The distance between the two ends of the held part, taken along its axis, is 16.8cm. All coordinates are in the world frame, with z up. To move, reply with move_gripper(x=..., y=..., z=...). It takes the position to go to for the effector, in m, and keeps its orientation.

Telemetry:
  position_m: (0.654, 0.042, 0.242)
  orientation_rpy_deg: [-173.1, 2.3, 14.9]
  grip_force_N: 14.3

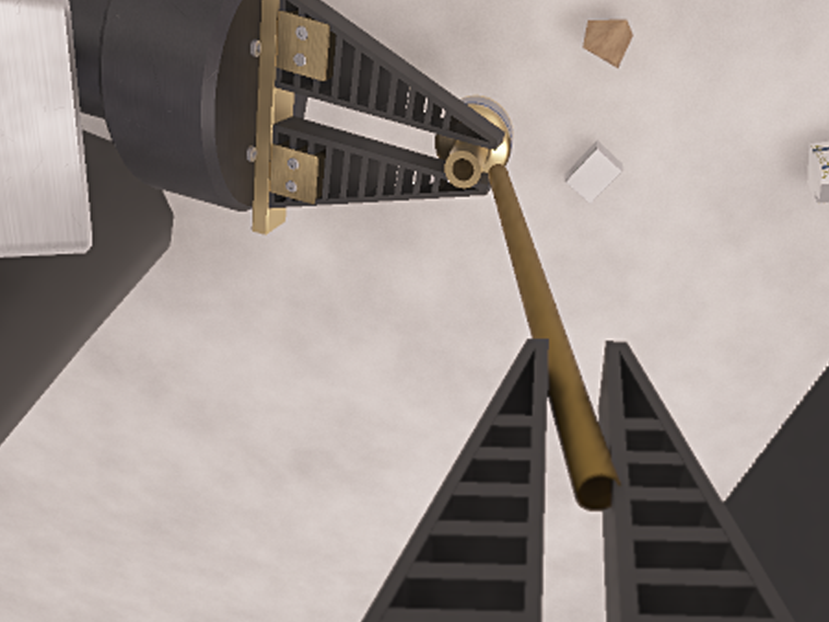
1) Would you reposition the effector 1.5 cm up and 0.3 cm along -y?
move_gripper(x=0.654, y=0.039, z=0.257)
